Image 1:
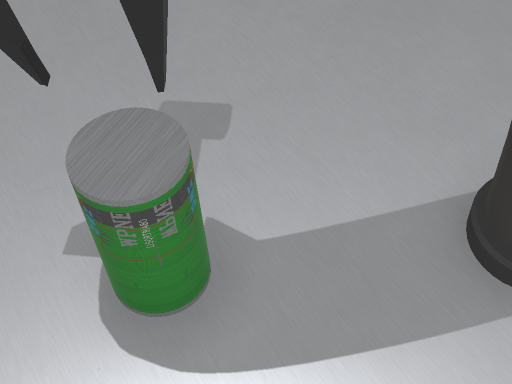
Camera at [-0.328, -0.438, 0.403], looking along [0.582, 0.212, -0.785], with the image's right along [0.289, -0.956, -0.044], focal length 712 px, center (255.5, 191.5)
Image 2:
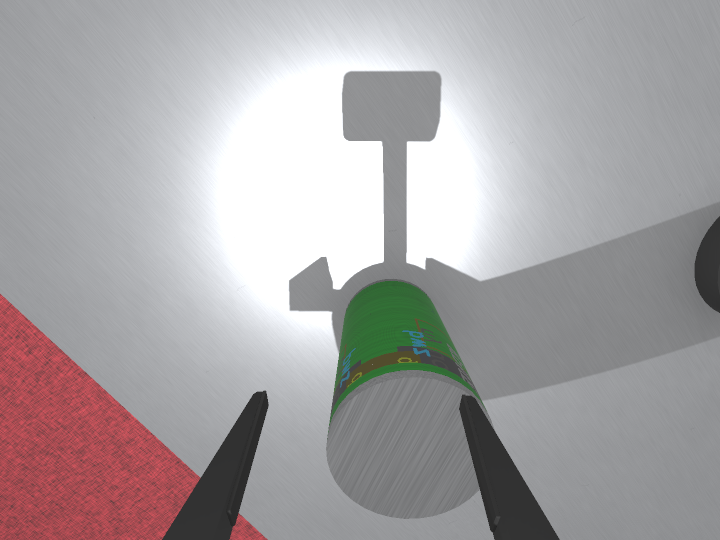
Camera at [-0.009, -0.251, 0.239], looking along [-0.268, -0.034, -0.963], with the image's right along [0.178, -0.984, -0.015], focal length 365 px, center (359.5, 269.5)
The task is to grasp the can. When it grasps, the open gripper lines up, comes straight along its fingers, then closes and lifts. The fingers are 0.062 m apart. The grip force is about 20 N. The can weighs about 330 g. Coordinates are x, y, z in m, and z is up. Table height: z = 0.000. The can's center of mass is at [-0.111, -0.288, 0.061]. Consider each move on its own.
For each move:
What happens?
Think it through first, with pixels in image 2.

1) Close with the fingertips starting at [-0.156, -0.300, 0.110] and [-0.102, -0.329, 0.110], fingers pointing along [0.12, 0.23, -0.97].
Open fingertips: [411, 517] and [509, 428]
Their height above the table: 0.110 m
Way in: clear.
The fingers overlap it by 0.012 m from their tips.
They meet a corner or a slope.
That's too steep for friction to hold.
Answer: It slips out as the fingers close.

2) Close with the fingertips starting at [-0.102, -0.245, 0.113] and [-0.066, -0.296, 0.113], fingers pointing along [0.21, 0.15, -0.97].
Open fingertips: [309, 399] and [454, 341]
Their height above the table: 0.113 m
Way in: clear.
The fingers overlap it by 0.011 m from their tips.
They meet a corner or a slope.
That's too steep for friction to hold.
Answer: It slips out as the fingers close.
